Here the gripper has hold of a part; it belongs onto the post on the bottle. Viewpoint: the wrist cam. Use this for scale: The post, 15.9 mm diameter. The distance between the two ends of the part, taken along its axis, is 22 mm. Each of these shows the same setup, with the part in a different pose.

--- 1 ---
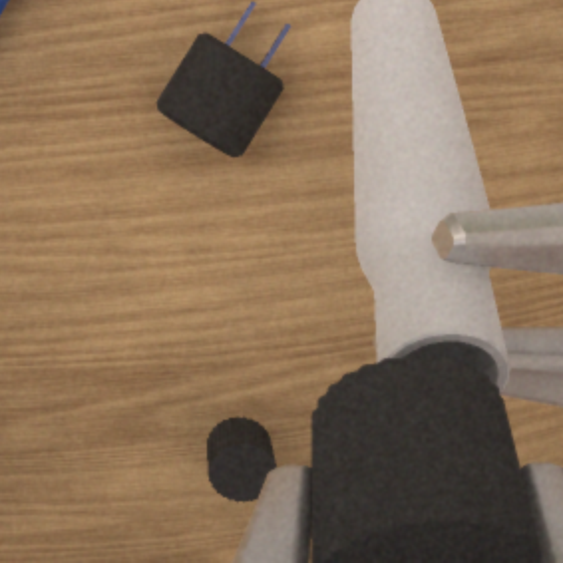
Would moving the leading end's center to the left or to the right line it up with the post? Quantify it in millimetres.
Right, 4.7 mm
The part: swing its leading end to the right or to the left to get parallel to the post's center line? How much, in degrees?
Right, 2 deg
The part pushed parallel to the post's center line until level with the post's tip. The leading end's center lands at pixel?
[405, 383]

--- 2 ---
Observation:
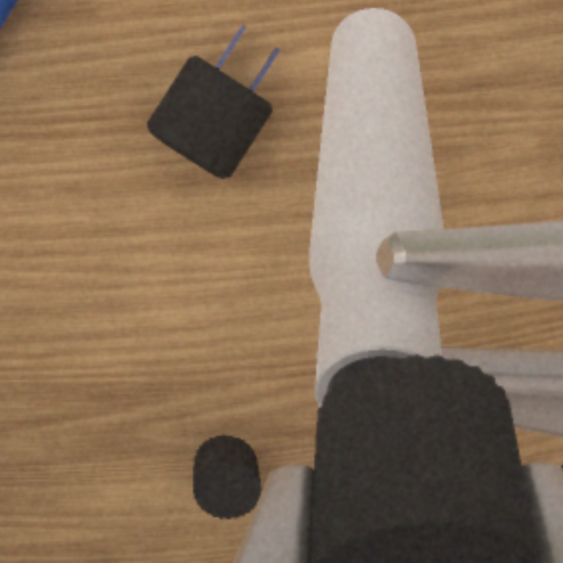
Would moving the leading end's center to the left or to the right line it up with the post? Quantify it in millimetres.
Left, 3.8 mm
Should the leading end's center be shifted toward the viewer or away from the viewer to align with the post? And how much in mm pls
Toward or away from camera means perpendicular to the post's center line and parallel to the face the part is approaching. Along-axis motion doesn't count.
Away, 2.1 mm
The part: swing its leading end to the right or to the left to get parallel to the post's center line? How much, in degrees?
Right, 1 deg
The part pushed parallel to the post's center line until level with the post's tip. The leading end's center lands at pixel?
[411, 381]

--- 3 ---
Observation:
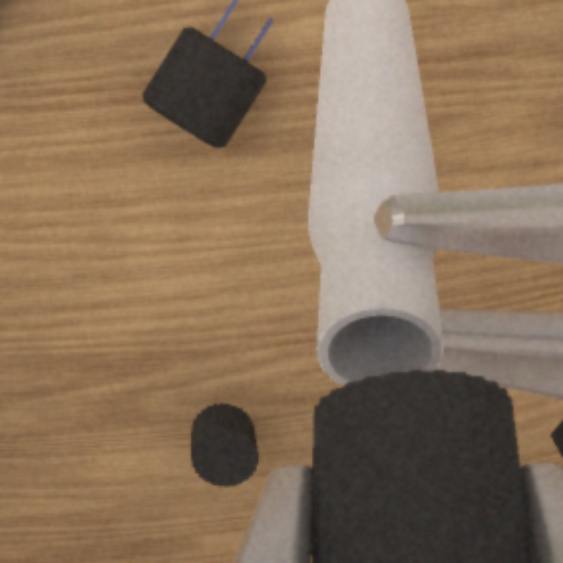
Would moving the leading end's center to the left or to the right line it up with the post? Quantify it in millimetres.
Left, 3.5 mm
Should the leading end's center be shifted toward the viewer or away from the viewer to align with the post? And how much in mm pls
Away, 2.6 mm
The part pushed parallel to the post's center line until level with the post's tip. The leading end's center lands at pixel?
[407, 336]

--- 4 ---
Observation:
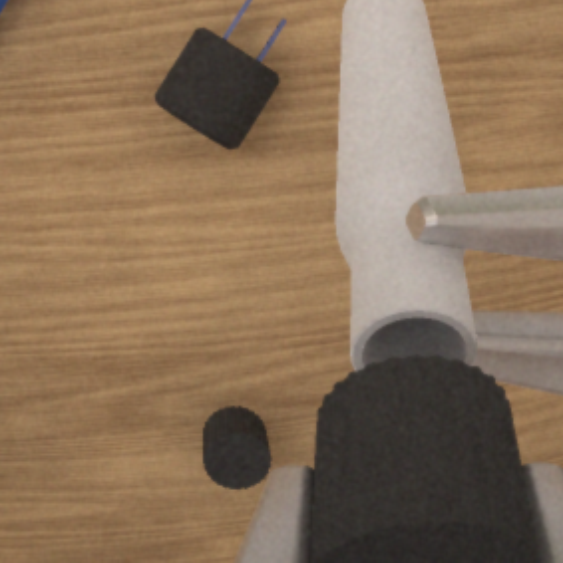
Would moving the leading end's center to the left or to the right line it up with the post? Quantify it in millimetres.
Right, 0.7 mm
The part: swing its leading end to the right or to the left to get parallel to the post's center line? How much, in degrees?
0 deg
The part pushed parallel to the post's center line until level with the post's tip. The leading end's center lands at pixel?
[409, 355]

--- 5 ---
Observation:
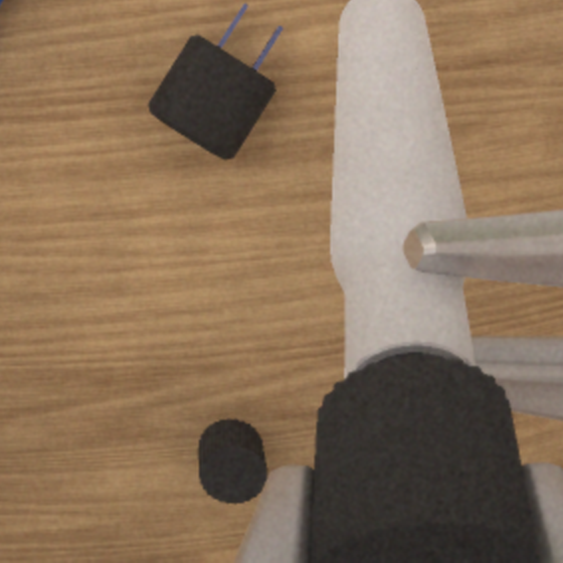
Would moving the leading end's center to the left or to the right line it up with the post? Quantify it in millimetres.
0.0 mm
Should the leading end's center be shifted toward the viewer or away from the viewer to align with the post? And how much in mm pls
0.0 mm
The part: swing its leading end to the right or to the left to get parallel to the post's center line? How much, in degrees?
0 deg
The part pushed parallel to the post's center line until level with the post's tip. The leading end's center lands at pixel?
[411, 390]

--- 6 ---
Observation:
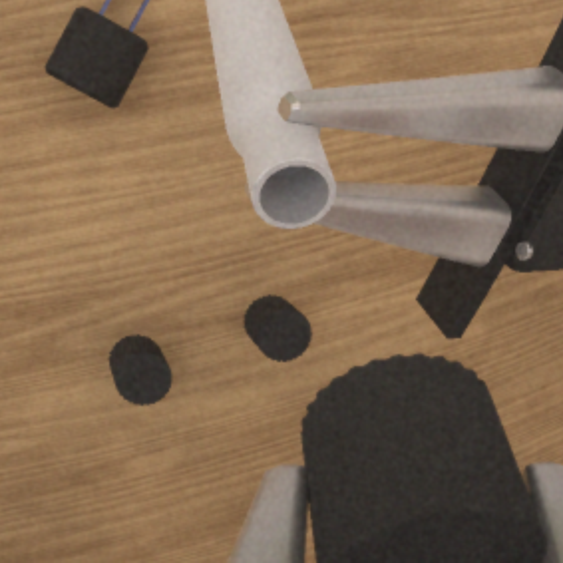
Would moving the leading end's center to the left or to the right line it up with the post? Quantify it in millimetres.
Left, 4.1 mm
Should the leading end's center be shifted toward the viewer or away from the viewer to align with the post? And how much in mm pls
Away, 11.6 mm
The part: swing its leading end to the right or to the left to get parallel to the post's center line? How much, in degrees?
Left, 4 deg
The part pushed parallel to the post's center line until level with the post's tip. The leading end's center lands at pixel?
[300, 138]

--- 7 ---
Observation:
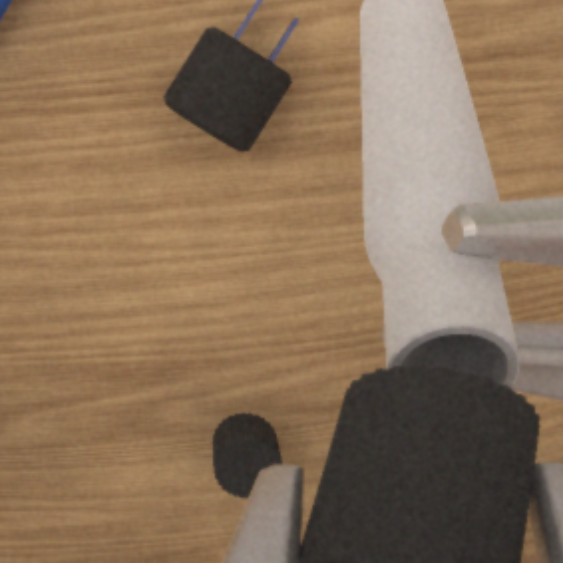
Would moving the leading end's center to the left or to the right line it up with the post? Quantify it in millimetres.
Right, 2.0 mm
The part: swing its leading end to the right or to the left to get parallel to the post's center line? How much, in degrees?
Left, 15 deg
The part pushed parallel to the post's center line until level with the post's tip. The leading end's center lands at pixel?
[437, 374]
